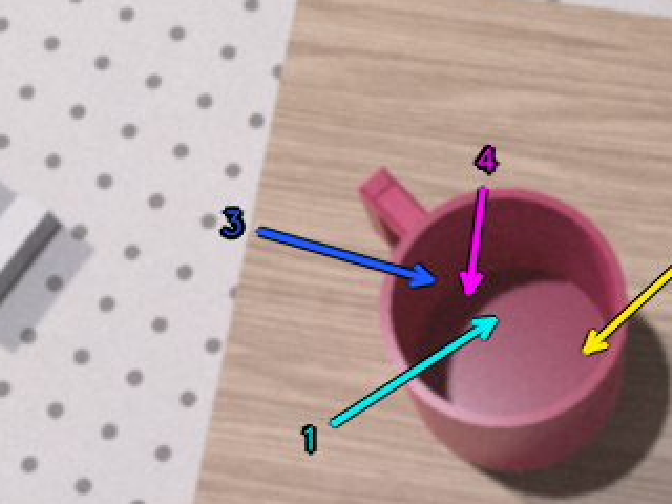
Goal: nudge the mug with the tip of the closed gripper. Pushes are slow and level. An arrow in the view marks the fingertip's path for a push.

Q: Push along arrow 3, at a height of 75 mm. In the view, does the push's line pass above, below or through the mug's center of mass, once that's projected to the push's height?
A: Through it

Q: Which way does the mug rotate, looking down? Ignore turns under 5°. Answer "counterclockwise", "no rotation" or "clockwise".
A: no rotation
